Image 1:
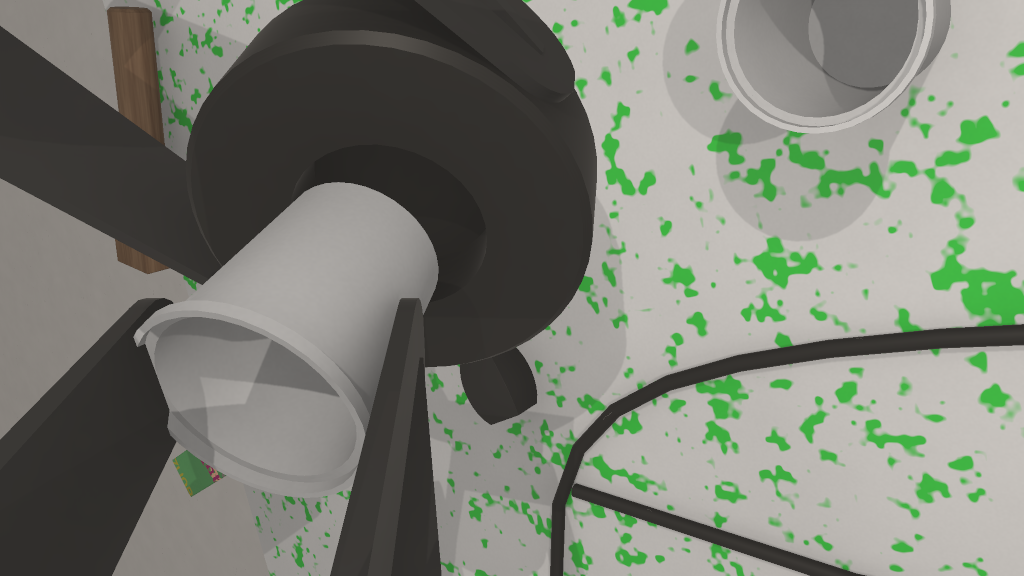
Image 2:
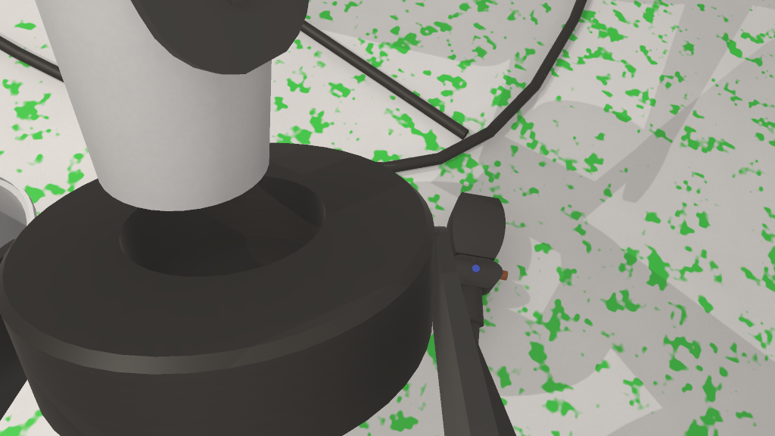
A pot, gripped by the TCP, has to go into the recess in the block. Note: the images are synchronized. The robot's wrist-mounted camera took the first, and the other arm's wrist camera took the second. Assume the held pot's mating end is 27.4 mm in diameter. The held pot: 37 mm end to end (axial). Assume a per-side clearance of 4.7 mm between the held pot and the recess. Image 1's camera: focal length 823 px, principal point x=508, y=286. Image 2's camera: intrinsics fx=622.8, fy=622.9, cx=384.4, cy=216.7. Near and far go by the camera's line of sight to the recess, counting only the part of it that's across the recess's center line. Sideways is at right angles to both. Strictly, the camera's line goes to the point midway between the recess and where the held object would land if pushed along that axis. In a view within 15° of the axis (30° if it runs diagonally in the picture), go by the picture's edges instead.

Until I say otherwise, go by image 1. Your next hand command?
Tilt the pot's tail end 10° right, pivoting on its leading end. Move the pot 4.9 mm away from the camera. Then push it straight in.
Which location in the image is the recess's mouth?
x=388, y=230
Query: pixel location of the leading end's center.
x=361, y=253
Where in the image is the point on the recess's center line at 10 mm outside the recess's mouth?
x=375, y=265
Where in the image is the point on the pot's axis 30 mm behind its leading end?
x=273, y=375
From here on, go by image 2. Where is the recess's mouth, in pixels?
x=225, y=219
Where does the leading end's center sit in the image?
x=185, y=161
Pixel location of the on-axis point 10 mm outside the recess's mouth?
x=217, y=169
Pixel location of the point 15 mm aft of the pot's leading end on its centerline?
x=173, y=77
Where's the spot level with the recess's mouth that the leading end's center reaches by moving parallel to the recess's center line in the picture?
x=199, y=231
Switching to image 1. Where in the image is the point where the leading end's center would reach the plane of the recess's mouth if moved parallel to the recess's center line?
x=381, y=205
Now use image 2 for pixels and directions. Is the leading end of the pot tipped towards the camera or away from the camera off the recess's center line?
Away
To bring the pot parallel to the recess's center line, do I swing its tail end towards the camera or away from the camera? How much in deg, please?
Away, 9°
